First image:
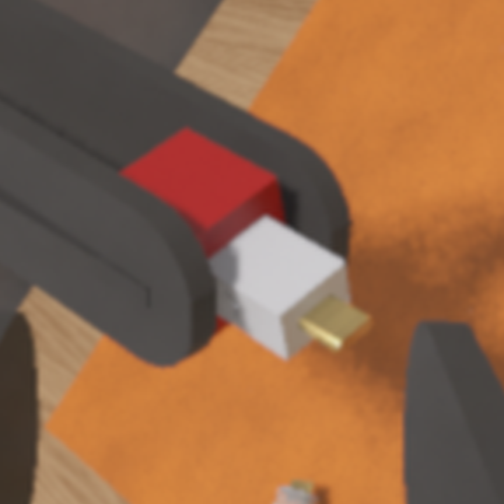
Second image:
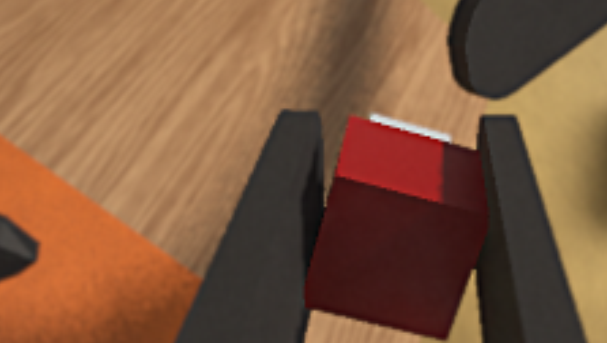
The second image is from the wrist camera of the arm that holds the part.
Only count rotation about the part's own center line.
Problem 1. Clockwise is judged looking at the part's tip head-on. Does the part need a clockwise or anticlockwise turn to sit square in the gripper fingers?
Clockwise
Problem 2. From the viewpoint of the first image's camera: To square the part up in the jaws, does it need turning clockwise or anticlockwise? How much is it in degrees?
Clockwise, 15 deg
